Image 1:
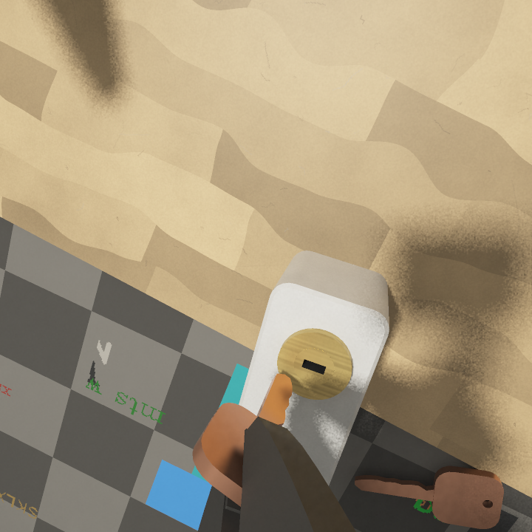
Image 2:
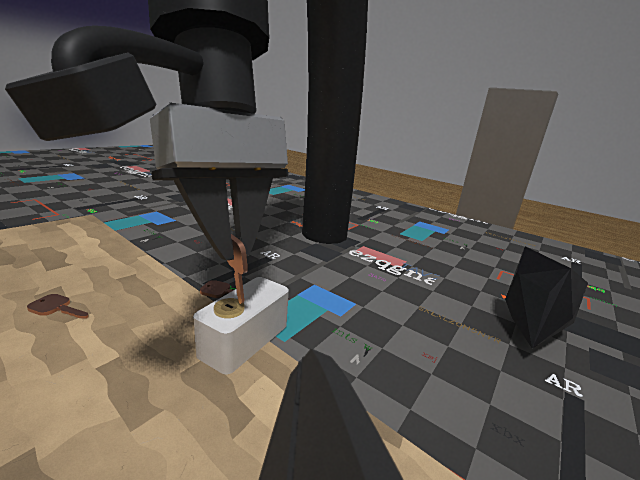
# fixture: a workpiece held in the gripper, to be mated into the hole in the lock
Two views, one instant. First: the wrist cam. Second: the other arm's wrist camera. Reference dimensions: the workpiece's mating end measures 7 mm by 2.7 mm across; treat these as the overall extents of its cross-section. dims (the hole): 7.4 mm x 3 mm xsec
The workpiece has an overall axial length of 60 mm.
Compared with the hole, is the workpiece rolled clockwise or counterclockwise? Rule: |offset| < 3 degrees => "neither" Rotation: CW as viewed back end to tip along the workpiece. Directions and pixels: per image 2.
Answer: Clockwise
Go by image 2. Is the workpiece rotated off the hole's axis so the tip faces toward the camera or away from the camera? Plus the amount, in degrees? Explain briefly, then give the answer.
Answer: Tip at (241, 302)
50 mm back along its center line: (234, 249)
If it were straight, that would be at (241, 246)
The difference has a component of 2.6 px toward the camera
At about 0.56 px/mm, that's 2.6 / 0.56 = 4.6 mm
Its back end leans asin(4.6 / 50) = 5° that way, so its tip points away from the camera
Final answer: Away, 5 degrees
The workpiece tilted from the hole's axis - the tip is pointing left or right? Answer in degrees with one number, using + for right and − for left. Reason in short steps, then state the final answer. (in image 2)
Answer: Tip at (241, 302)
50 mm back along its center line: (234, 249)
If it were straight, that would be at (241, 246)
The difference has a component of 6.6 px left
At about 1.39 px/mm, that's 6.6 / 1.39 = 4.7 mm
Its back end leans asin(4.7 / 50) = 5° that way, so its tip points right
Final answer: 5
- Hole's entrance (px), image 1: (313, 366)
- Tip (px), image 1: (285, 379)
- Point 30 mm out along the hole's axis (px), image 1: (298, 422)
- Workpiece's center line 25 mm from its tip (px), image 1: (271, 416)
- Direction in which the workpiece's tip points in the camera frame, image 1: [0.18, -0.17, 0.97]
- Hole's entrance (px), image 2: (229, 306)
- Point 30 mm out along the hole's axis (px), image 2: (228, 273)
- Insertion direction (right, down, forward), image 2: [-0.09, 0.92, 0.38]
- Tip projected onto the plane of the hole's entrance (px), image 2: (241, 306)
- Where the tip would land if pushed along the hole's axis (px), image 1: (287, 374)
